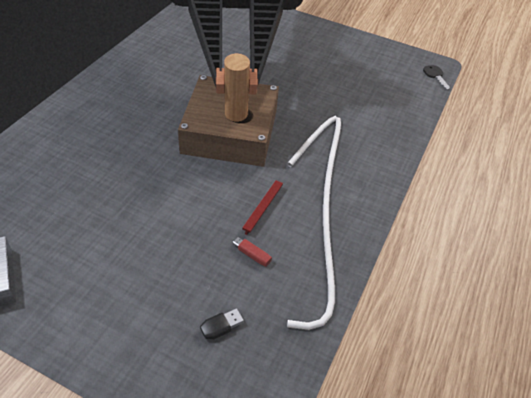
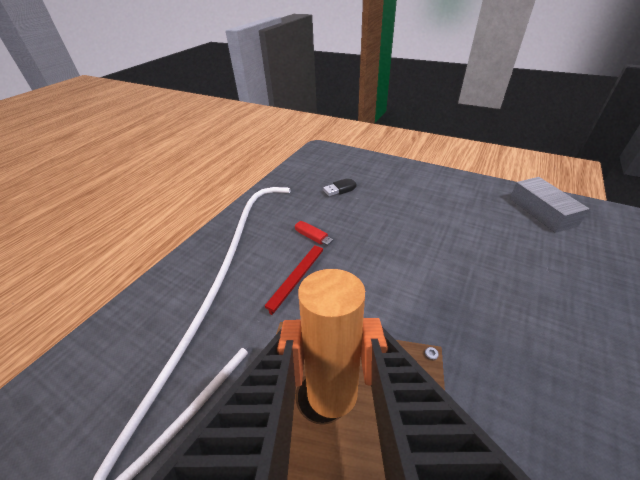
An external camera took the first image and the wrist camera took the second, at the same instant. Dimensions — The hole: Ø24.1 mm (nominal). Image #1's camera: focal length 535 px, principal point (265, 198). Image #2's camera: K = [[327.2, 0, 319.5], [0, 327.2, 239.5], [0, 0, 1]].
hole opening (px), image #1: (240, 115)
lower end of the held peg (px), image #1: (236, 113)
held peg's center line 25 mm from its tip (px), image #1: (236, 95)
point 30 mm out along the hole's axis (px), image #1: (241, 91)
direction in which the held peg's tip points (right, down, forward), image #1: [-0.05, 0.58, 0.82]
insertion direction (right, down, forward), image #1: [-0.06, 0.66, 0.75]
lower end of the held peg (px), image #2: (332, 392)
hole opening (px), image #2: (322, 394)
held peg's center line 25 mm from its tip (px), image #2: (332, 361)
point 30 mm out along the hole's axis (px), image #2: (320, 364)
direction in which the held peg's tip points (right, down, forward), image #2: [0.03, 0.81, 0.59]
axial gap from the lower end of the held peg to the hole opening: 2.9 mm
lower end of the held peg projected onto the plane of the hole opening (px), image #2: (332, 395)
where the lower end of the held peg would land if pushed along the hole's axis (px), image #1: (236, 115)
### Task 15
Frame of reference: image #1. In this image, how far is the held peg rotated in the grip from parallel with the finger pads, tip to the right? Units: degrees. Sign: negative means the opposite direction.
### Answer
+0.8
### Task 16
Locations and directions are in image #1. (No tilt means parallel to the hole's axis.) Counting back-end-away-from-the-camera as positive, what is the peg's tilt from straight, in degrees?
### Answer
-6.4 degrees
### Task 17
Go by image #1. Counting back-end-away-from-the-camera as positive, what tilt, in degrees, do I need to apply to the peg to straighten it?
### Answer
6.4 degrees
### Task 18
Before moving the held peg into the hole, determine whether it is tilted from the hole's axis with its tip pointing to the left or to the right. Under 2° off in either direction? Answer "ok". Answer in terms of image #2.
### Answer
ok
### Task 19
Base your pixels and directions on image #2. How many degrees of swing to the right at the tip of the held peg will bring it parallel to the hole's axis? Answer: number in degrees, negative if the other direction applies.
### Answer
+1.1
